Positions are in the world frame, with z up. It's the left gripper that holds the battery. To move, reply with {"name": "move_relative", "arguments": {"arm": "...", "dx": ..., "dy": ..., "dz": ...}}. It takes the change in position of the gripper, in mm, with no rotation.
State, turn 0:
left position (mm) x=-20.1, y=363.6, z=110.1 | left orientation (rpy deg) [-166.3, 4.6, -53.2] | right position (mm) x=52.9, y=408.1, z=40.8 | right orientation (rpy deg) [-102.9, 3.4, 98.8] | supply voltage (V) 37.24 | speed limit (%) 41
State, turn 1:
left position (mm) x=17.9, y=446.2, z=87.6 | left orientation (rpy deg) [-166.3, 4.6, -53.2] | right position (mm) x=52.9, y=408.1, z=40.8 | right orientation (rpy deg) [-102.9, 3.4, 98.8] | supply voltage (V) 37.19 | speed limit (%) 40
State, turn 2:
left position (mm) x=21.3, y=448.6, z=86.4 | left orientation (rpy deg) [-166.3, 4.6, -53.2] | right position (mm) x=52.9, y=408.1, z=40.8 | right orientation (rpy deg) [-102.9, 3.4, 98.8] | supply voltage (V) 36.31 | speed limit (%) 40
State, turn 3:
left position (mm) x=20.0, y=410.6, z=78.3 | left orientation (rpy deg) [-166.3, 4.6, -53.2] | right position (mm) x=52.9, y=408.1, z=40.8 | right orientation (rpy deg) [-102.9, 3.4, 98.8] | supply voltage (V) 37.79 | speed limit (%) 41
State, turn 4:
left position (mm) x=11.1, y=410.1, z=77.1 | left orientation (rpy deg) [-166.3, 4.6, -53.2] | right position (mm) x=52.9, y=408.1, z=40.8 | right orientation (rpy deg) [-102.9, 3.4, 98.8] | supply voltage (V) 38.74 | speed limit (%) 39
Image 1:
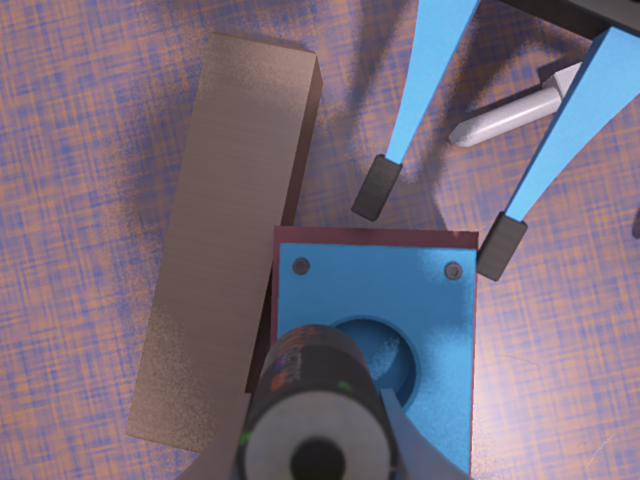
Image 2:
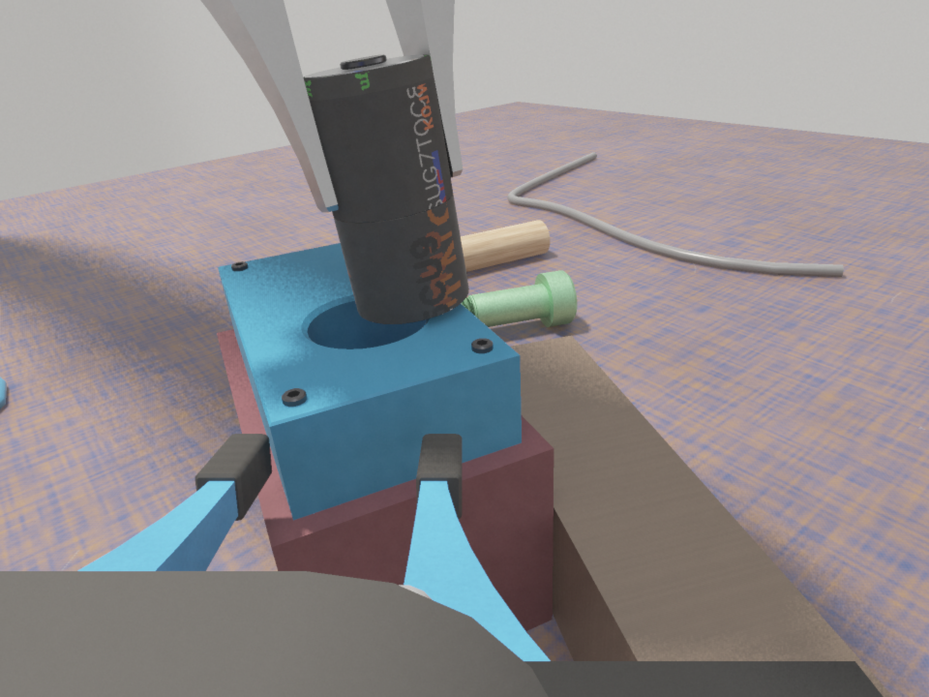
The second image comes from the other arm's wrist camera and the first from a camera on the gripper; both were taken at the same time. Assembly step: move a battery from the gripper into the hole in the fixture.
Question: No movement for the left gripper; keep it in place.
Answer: {"name": "move_relative", "arguments": {"arm": "left", "dx": 0.0, "dy": 0.0, "dz": 0.0}}
